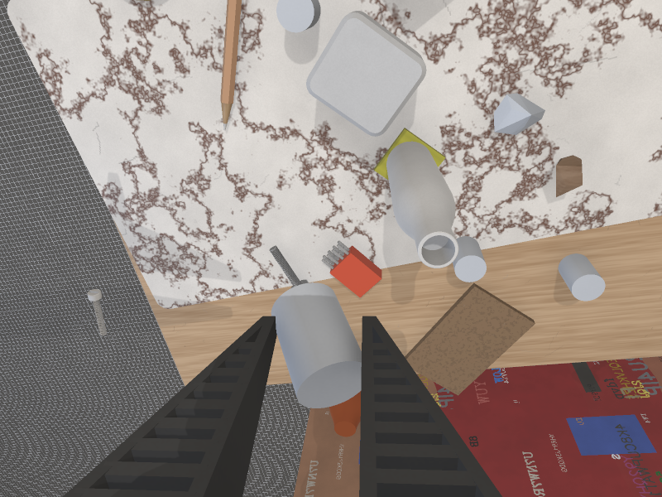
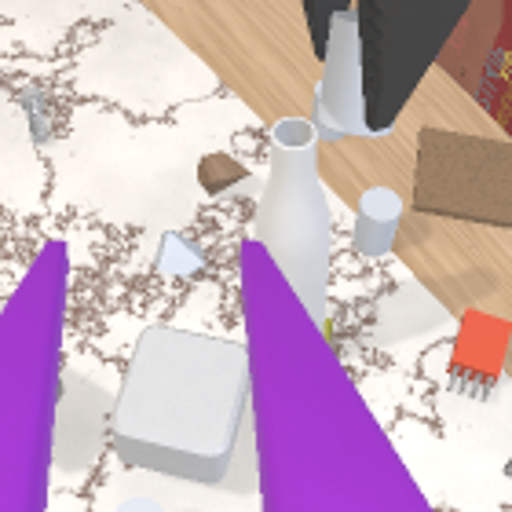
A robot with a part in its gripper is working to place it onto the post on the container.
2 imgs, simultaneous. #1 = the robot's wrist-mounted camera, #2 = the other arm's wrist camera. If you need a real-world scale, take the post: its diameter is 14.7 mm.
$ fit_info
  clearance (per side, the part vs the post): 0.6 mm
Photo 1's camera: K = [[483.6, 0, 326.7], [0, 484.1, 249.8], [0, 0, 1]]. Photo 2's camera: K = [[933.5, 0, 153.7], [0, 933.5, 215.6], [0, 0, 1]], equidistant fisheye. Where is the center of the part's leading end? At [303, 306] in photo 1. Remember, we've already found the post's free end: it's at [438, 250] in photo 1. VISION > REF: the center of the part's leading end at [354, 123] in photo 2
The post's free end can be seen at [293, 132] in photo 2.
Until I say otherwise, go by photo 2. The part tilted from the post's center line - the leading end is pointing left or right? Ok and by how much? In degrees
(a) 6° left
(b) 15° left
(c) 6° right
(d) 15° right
a
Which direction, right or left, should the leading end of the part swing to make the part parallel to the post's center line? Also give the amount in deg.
6° right
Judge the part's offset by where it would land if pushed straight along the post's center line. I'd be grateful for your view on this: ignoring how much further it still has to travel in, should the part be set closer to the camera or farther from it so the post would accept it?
farther
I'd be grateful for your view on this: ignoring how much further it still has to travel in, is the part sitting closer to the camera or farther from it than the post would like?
closer
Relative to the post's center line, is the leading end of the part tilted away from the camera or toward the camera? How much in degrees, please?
28° toward
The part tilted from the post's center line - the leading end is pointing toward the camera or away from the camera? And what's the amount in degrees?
28° toward
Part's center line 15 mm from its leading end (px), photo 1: [320, 348]
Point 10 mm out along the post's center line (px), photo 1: [442, 262]
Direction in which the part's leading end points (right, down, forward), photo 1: [-0.31, -0.65, 0.69]
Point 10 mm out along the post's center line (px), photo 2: [294, 109]
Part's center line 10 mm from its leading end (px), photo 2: [361, 84]
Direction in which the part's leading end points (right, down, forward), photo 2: [-0.09, 0.91, 0.41]
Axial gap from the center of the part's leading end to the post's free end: 46.4 mm
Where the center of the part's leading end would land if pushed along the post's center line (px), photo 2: [344, 239]
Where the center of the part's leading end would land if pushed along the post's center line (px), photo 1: [318, 240]
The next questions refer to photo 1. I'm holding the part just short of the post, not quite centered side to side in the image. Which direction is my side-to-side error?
Leftward.
